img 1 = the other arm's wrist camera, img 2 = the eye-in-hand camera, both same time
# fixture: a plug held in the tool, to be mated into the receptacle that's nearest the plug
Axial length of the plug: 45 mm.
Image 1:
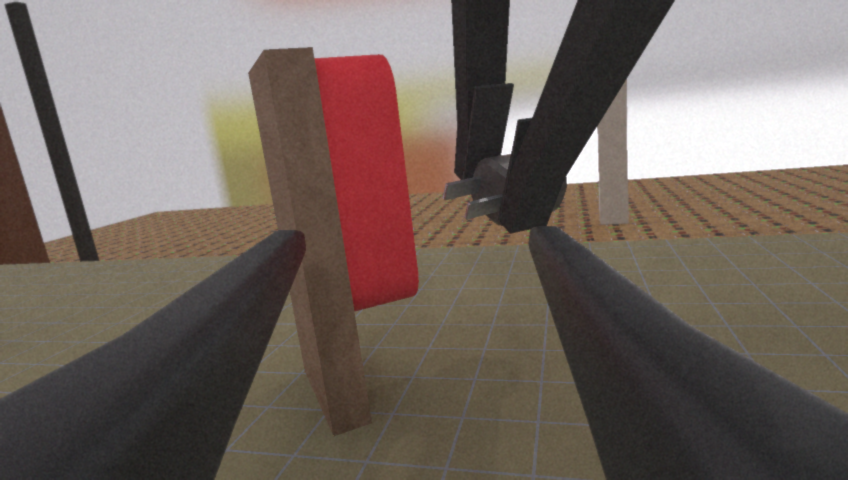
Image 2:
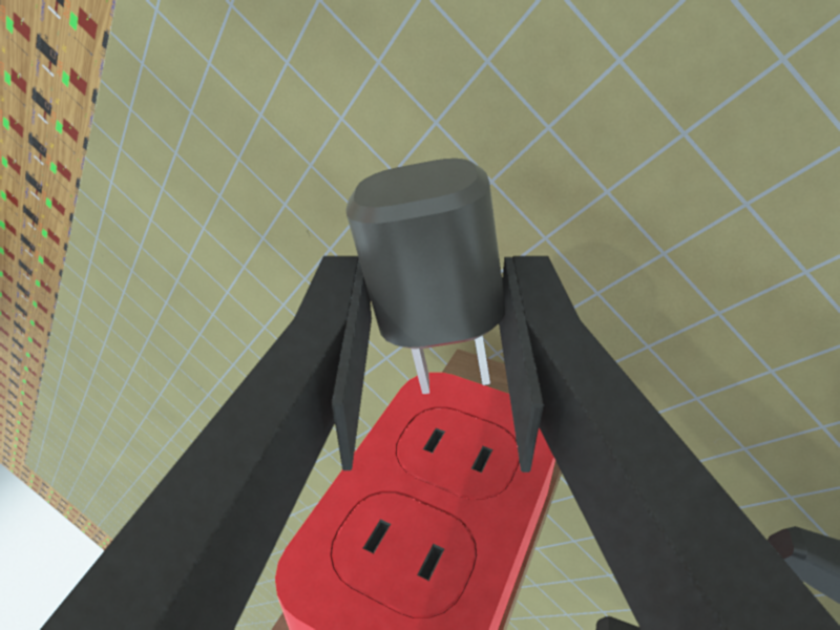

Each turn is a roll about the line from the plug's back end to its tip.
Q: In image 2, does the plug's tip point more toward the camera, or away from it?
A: away

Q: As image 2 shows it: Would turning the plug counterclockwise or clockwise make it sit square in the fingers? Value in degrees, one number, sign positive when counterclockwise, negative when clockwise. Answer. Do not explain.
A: -1

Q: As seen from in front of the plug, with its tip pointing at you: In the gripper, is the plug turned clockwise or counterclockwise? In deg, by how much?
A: clockwise, 1°
